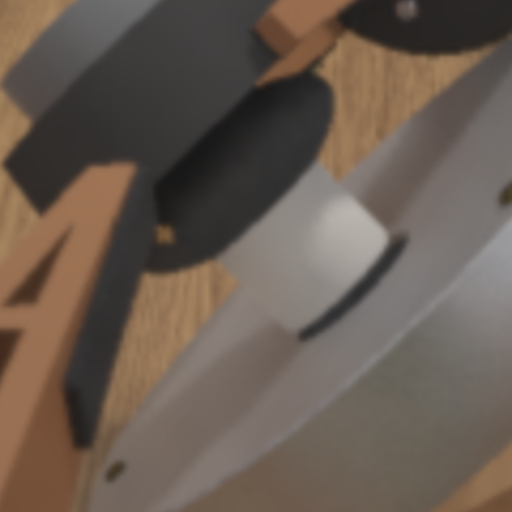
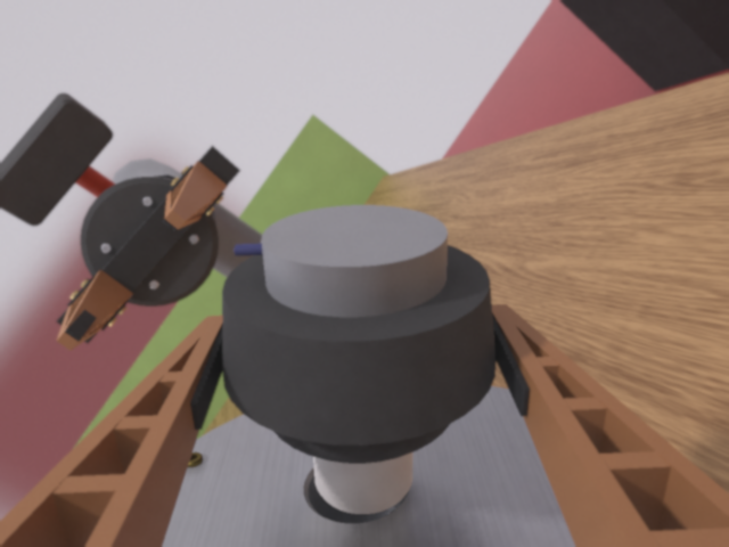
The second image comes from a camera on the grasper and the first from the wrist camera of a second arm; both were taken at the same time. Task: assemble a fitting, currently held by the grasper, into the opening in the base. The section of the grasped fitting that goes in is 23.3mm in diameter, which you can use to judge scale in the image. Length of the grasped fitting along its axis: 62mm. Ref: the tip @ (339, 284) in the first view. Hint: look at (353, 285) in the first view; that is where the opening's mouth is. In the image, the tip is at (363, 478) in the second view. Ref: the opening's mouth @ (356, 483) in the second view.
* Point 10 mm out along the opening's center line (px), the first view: (311, 243)
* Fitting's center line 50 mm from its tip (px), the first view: (129, 66)
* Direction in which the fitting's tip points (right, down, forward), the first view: [0.68, 0.72, 0.09]
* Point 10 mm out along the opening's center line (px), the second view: (353, 448)
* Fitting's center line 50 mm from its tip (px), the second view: (356, 287)
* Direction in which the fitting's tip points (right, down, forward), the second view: [0.03, 0.92, 0.39]
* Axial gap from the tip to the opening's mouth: 0.1 cm
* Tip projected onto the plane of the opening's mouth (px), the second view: (364, 483)
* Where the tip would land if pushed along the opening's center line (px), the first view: (345, 290)
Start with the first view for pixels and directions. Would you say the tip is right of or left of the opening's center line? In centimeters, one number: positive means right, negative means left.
-0.1
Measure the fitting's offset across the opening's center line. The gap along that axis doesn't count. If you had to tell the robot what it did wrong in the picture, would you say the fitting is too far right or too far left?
I'd say it's too far left.
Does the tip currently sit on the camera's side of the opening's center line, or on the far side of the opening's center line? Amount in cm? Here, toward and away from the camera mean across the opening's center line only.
Far side, 0.1 cm
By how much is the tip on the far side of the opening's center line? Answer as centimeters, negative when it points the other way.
0.1
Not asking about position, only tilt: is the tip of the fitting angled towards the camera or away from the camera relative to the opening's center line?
Towards
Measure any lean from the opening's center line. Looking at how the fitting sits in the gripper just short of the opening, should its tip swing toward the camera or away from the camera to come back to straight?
Its tip should swing 3° away from the camera.
